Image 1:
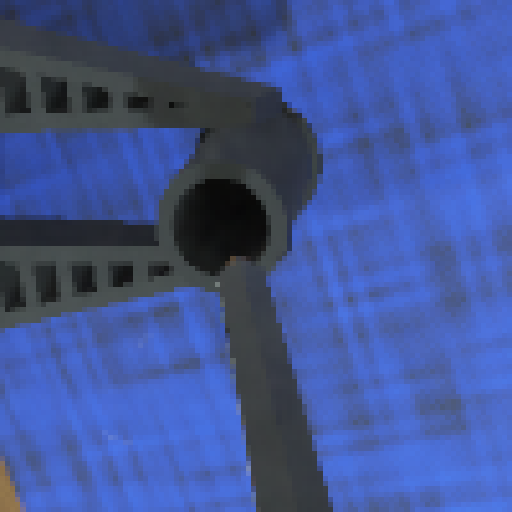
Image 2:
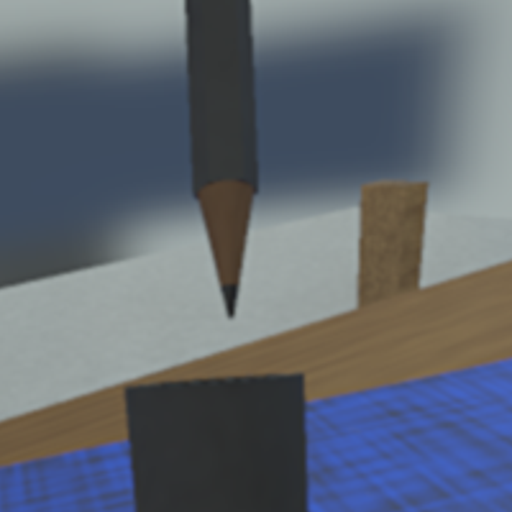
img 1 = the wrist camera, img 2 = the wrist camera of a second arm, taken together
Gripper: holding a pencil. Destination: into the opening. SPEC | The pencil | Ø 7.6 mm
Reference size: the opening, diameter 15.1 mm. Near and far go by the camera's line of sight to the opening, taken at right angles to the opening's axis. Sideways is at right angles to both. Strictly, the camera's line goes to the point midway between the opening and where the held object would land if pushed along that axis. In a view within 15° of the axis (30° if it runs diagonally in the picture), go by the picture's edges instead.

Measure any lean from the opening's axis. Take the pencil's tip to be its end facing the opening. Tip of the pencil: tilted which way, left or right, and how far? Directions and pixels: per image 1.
10.2° to the left

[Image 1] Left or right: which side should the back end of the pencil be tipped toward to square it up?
Left

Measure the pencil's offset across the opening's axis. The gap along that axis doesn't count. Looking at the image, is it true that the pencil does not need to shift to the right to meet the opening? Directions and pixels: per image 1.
Yes

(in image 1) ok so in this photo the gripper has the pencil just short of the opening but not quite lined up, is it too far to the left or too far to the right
too far to the right

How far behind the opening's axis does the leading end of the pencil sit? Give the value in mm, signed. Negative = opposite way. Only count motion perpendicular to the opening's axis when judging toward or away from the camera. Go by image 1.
0.4

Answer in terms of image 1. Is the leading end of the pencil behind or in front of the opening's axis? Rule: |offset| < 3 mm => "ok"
ok

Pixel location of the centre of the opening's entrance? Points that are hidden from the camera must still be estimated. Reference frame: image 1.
x=220, y=228

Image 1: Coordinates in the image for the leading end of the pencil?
x=236, y=256

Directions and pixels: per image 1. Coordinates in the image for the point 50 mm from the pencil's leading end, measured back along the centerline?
x=263, y=378

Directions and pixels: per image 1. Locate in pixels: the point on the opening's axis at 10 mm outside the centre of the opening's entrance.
x=210, y=246

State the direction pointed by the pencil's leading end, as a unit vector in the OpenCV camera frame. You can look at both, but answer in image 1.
[-0.08, -0.48, 0.87]

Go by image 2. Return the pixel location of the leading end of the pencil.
x=231, y=317

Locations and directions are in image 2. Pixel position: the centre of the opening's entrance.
x=213, y=379

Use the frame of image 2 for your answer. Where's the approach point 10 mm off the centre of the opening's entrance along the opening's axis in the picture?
x=207, y=286

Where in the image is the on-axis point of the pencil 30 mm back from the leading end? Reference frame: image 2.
x=219, y=53

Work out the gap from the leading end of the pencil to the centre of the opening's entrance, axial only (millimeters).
6.7 mm

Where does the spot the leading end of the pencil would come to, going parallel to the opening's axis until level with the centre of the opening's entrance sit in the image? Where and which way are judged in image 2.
x=234, y=377

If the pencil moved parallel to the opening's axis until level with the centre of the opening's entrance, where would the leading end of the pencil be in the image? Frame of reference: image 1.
x=242, y=243
